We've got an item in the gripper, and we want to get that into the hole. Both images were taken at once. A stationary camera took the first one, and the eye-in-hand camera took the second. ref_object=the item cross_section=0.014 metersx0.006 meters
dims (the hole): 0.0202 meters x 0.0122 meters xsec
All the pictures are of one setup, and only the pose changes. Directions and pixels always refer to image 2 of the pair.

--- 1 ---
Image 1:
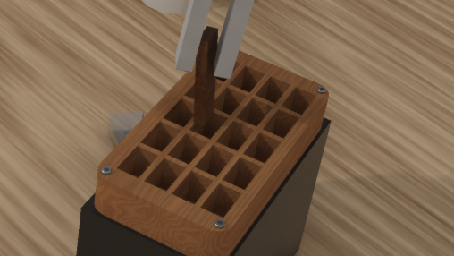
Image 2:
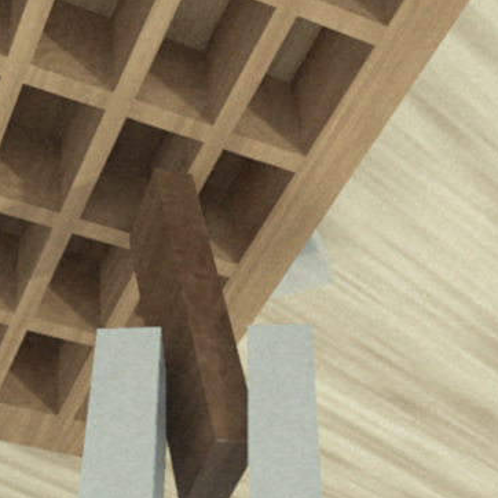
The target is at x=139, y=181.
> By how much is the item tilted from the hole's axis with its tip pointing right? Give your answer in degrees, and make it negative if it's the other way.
-6
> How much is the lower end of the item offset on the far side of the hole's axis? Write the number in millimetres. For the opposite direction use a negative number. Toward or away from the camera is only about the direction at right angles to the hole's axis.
4
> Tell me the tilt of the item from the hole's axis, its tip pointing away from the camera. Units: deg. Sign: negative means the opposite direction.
0
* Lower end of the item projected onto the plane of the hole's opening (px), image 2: x=159, y=203

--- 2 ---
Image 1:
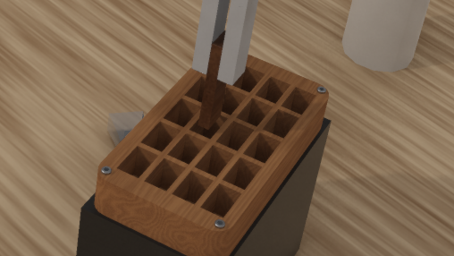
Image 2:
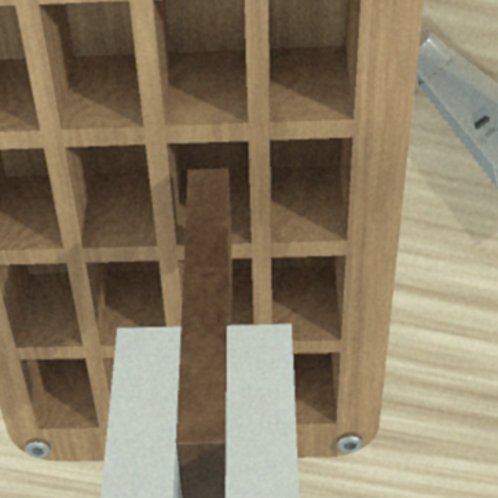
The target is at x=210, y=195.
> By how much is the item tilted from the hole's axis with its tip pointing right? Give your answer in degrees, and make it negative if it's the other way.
0
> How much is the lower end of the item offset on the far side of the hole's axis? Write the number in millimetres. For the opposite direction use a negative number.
0
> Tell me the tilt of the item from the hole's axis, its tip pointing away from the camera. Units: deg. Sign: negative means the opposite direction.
0
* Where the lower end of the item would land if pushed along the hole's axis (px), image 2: x=210, y=195

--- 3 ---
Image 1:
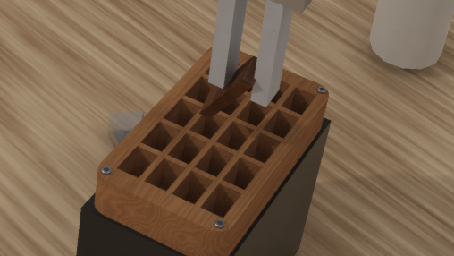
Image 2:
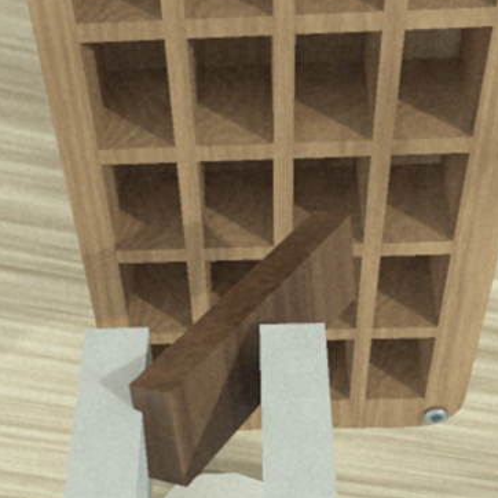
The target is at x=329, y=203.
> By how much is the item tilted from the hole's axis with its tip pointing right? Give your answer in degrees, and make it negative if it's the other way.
27
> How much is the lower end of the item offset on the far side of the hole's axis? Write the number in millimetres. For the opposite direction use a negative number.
-4
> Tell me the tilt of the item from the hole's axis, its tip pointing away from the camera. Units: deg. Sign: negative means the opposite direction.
22
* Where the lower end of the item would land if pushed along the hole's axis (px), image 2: x=330, y=186

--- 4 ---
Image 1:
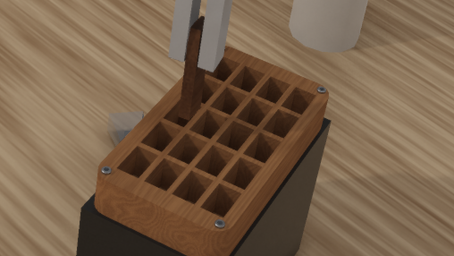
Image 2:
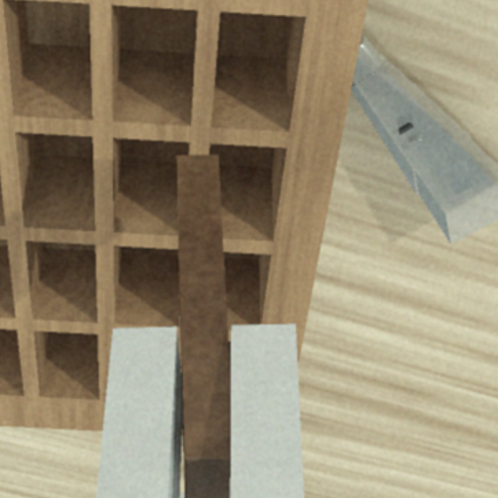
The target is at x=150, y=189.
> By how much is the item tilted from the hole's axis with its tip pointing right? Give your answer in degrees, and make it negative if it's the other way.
-3
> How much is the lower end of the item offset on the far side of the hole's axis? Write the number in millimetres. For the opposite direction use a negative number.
-10
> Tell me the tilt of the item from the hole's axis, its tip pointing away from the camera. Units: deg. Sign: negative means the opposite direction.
-4
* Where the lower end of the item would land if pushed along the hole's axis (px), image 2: x=198, y=142

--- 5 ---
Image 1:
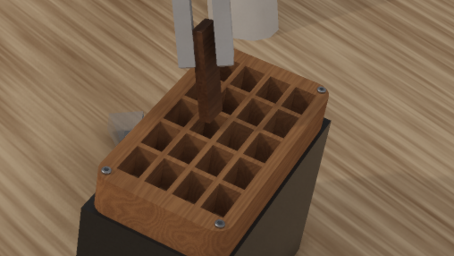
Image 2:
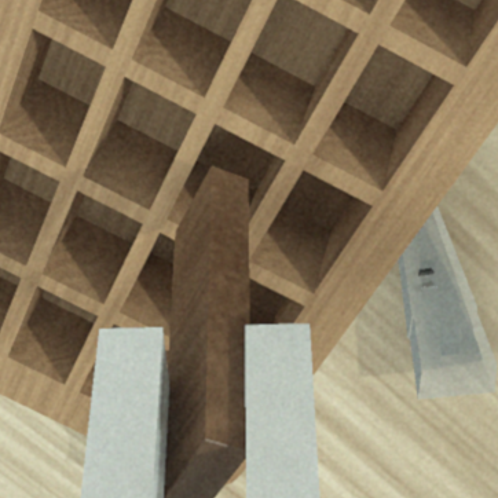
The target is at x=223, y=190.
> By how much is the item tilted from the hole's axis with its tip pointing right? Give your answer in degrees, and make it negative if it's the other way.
-14
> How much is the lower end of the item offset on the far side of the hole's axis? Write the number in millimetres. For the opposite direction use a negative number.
-1
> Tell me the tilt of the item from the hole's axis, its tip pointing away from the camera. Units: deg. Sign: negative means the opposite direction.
-2
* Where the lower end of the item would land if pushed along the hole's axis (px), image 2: x=221, y=181

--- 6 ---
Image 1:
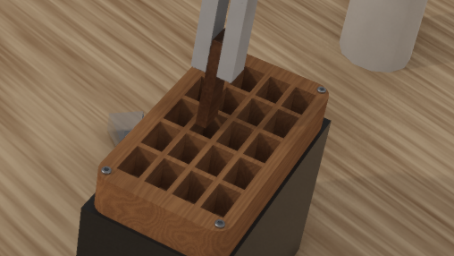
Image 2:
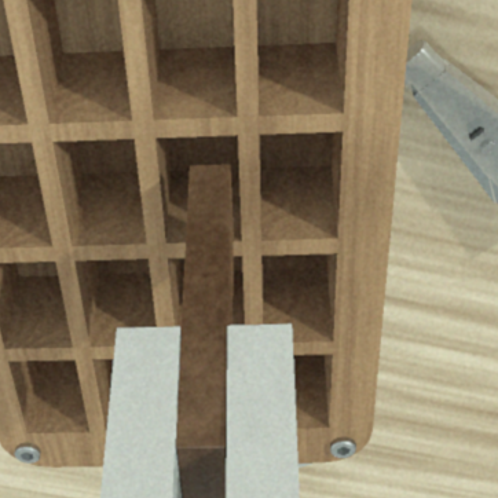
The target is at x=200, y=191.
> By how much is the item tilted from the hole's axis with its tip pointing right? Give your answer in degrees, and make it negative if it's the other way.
0
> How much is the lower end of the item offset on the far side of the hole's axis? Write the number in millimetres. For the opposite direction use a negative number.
0
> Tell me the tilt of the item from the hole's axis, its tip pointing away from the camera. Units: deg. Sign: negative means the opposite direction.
-3
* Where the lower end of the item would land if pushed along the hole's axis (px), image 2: x=212, y=193
